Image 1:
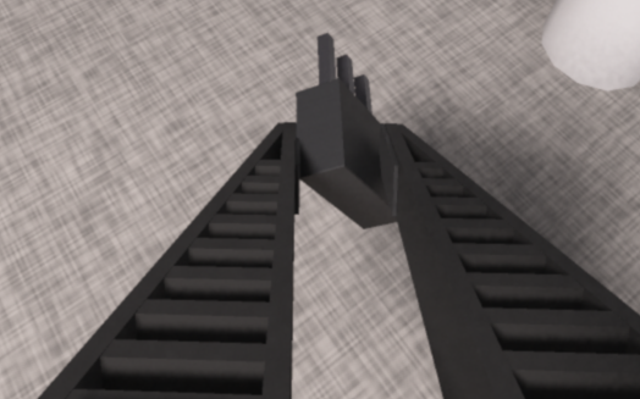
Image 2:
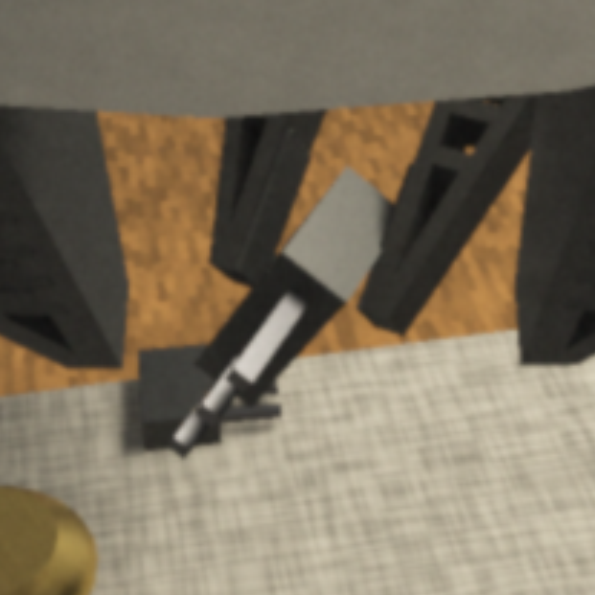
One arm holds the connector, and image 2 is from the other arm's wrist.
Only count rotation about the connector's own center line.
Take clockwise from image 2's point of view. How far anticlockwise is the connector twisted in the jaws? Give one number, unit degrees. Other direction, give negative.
-30
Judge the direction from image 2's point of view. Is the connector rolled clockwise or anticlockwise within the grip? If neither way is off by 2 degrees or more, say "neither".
clockwise
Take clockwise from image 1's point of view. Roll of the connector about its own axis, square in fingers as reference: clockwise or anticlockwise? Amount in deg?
30 degrees anticlockwise
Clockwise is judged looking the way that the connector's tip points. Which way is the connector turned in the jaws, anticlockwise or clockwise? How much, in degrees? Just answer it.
30 degrees anticlockwise
